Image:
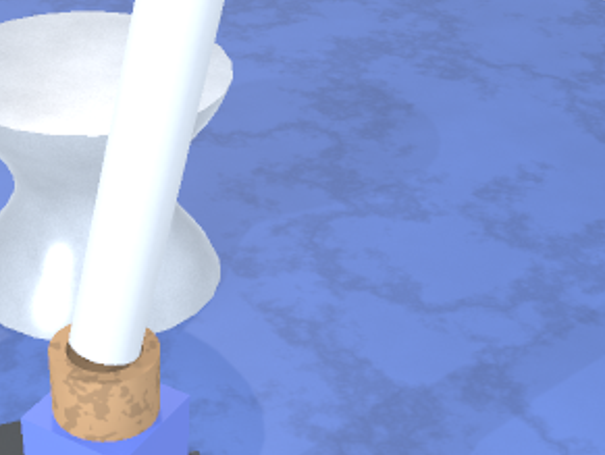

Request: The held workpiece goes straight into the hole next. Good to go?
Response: Not yet. Tilt the held workpiece's rear end 12.2 deg left and 5.5 deg toward the camera, pivoting on its lower end. Shift the held workpiece 3.4 mm away from the camera. Then push it straight in.
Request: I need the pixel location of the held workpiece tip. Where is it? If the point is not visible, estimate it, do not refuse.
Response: [104, 344]
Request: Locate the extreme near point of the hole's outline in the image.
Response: [105, 372]
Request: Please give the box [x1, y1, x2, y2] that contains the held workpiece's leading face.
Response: [69, 325, 140, 365]
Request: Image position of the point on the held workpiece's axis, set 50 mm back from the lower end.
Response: [160, 90]
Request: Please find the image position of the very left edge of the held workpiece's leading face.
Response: [69, 339]
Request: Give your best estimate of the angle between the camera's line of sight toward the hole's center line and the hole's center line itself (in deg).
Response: 52.8 deg
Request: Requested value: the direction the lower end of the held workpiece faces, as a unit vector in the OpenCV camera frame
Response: [-0.22, 0.80, 0.56]
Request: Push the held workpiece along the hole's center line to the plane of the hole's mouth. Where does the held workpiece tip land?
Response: [105, 359]
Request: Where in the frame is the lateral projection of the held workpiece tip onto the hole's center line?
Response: [103, 334]
